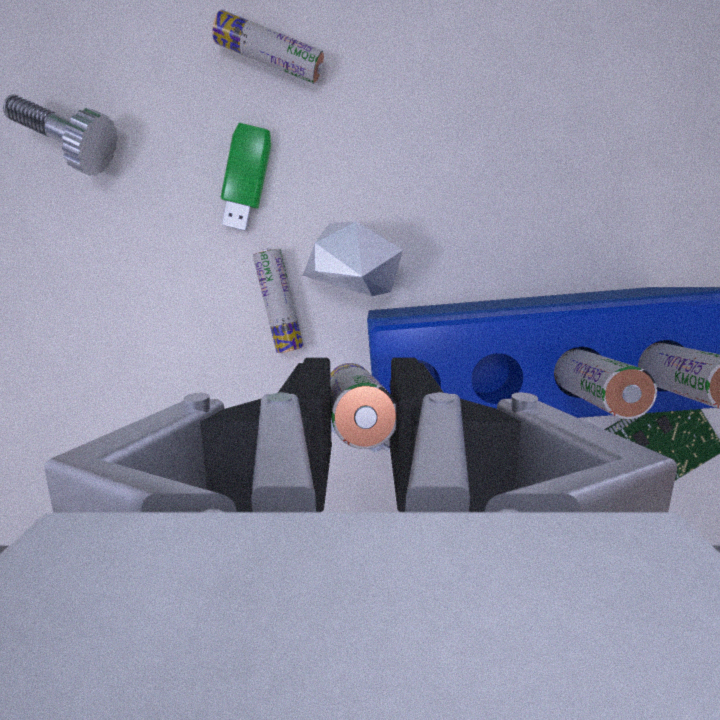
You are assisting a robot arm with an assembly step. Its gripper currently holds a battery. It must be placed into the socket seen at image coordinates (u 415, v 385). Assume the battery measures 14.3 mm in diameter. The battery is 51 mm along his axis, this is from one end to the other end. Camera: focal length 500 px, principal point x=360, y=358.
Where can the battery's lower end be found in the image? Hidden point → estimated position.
x=349, y=385
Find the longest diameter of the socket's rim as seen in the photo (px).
51 px
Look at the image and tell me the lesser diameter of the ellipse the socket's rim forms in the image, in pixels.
50 px
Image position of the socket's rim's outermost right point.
x=441, y=385
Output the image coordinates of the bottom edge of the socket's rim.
x=414, y=410
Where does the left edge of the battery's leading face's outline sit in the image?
x=326, y=385
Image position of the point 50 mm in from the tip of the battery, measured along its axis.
x=365, y=416
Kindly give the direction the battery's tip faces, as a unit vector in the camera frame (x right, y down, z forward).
[-0.09, -0.08, 0.99]
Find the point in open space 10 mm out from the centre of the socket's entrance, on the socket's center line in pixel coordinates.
x=417, y=391
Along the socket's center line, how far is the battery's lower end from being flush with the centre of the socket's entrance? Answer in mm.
Hard to tell from nearly end-on: probably 4 to 21 mm. A side view would help.
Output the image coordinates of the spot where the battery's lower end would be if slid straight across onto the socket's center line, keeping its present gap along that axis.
x=418, y=392
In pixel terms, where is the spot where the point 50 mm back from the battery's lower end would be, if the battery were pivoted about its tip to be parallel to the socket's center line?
x=338, y=432
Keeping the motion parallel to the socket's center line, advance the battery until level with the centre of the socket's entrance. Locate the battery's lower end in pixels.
x=351, y=378
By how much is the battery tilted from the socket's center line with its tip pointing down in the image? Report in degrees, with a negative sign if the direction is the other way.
3.8
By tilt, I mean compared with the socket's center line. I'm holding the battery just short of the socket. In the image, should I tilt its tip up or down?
Up
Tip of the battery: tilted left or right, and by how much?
Left by 6.6°
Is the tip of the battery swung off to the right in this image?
No.
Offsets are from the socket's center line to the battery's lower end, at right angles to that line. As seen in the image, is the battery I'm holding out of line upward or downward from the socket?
upward
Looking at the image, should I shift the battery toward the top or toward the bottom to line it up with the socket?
Shift it toward the bottom of the image.
